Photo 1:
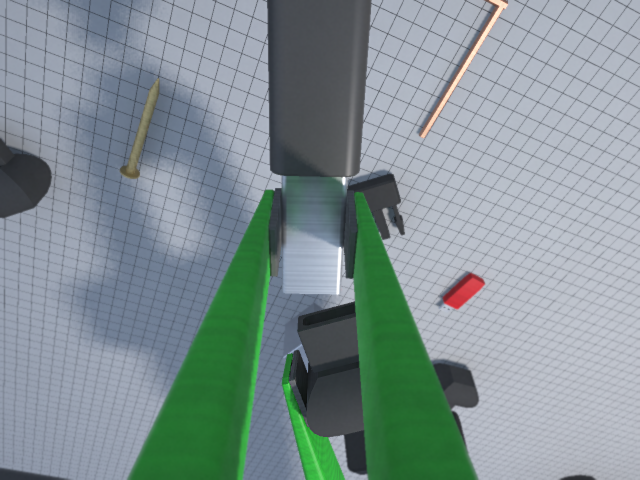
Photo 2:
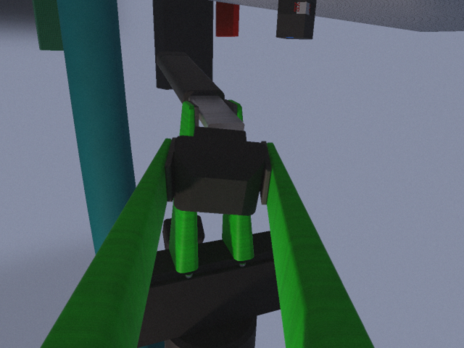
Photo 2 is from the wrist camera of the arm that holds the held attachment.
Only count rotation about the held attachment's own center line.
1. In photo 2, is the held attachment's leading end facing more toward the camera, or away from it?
Away
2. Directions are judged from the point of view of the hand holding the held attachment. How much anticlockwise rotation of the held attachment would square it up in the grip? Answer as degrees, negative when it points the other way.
3
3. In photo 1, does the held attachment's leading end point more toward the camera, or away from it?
Toward
